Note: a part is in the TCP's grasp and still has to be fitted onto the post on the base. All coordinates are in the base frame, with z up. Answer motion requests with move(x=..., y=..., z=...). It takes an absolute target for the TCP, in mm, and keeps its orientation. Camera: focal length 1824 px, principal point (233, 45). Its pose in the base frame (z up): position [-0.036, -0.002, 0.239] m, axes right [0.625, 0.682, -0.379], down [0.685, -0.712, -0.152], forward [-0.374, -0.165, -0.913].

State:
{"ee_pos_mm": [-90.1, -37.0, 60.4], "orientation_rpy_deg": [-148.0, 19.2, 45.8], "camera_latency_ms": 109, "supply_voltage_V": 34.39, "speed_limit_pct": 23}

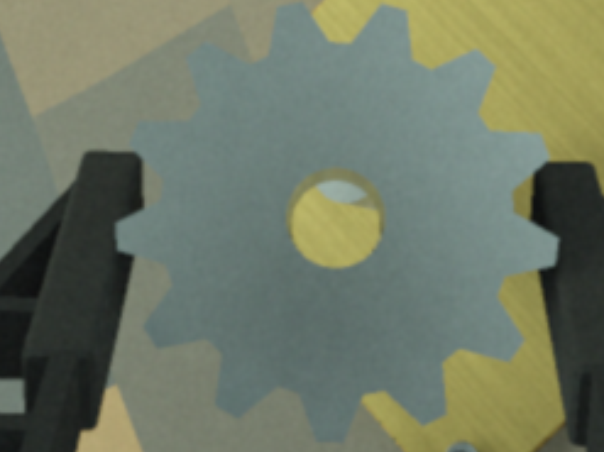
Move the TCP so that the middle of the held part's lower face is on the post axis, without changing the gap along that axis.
move(x=-96.4, y=-33.7, z=60.4)

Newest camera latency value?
109 ms
